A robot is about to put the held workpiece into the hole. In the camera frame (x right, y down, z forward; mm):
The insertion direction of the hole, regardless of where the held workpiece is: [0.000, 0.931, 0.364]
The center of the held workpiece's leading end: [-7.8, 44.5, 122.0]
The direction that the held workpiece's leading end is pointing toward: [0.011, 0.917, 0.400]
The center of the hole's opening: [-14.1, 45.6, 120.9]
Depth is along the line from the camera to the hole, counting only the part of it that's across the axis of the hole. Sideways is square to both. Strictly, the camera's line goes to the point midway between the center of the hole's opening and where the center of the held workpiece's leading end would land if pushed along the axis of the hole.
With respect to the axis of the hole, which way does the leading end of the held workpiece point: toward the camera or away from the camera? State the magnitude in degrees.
away, 2°
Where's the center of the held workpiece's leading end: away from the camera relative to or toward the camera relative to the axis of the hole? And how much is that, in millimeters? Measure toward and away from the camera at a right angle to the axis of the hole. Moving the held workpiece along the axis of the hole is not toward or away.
away, 0.7 mm
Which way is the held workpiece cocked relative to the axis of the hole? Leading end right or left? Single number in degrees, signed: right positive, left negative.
1
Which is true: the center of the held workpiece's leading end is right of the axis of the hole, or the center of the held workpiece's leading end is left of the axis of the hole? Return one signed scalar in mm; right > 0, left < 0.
6.5
